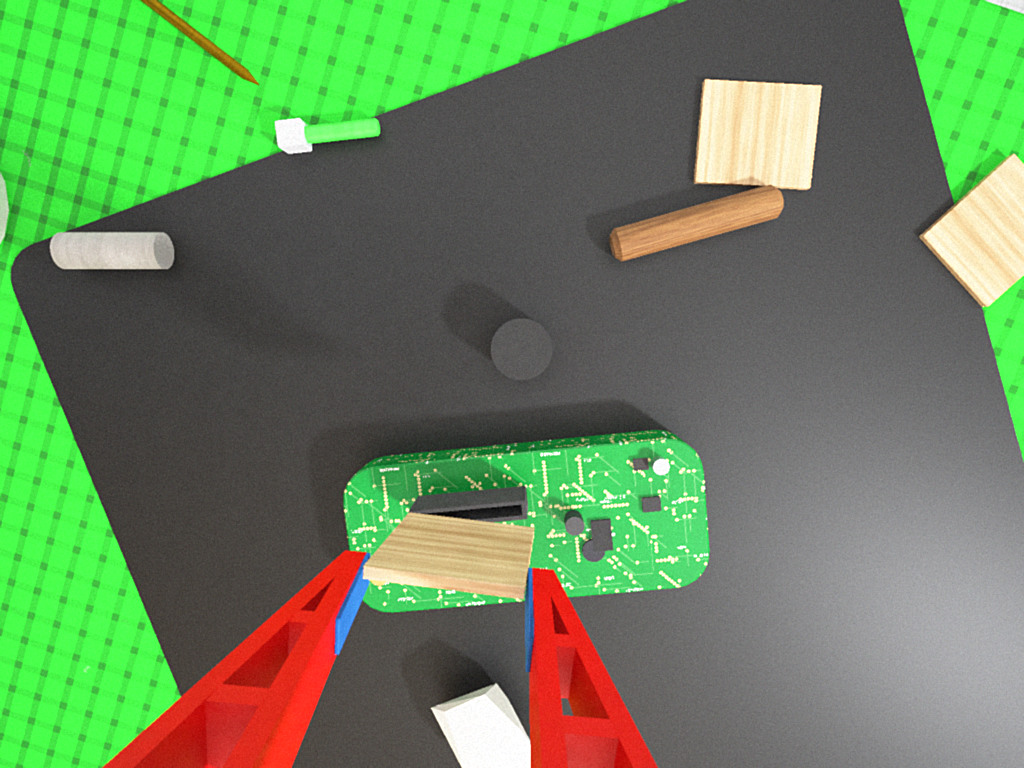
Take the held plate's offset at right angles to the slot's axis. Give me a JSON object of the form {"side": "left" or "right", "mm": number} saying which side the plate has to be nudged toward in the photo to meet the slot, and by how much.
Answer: {"side": "left", "mm": 2}
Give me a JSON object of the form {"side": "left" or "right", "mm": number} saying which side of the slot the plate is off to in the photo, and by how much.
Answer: {"side": "right", "mm": 2}
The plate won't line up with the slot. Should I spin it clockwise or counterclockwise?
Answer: Spin it 11.5° counterclockwise.
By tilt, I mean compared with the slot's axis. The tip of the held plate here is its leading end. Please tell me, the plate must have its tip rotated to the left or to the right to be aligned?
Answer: To the left.
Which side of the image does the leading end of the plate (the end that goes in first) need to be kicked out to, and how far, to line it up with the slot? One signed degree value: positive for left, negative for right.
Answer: 3.1°
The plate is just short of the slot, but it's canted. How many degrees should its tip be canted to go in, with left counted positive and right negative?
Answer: +3.1°
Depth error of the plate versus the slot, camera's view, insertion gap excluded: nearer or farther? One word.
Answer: nearer
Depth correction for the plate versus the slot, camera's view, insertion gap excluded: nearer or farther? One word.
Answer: farther
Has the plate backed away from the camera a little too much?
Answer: No
